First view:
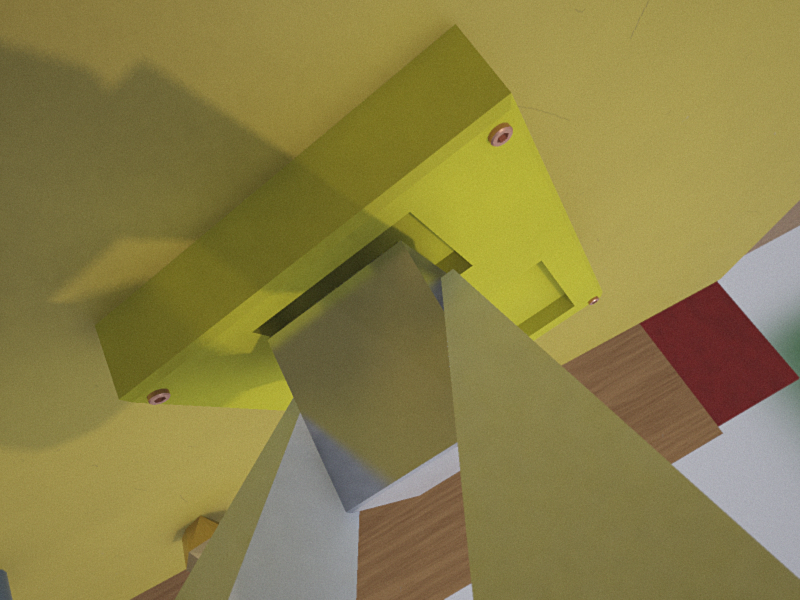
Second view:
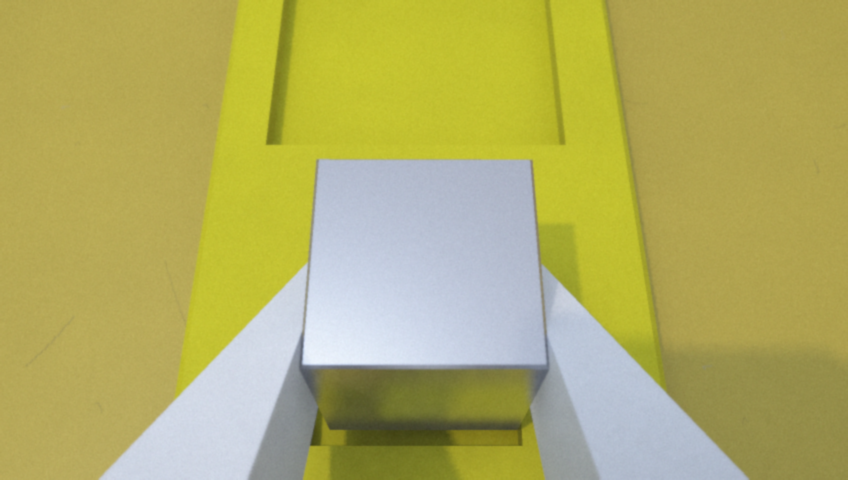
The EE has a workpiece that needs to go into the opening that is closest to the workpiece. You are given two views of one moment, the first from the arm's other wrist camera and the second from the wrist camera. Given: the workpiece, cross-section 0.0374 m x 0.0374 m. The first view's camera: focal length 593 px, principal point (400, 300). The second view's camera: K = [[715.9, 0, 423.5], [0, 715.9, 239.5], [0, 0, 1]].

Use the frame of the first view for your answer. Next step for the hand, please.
It's lined up and straight, so guide it straight in.
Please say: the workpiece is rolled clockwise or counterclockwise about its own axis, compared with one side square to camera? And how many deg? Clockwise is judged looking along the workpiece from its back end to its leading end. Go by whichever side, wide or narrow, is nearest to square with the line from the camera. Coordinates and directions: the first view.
18 degrees counterclockwise
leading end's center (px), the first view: (369, 306)
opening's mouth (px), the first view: (373, 295)
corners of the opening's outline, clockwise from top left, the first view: (251, 332), (409, 211), (472, 265), (347, 355)
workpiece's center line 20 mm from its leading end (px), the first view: (408, 376)
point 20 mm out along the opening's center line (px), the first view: (412, 364)
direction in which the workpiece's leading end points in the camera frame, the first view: [-0.46, -0.80, 0.38]
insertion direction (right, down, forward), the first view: [-0.46, -0.80, 0.39]
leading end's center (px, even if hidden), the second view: (423, 341)
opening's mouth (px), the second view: (414, 342)
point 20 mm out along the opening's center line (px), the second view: (413, 307)
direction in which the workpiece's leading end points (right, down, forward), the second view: [0.00, 0.46, 0.89]
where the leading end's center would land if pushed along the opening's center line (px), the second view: (423, 344)
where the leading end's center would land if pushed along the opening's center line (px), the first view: (366, 299)
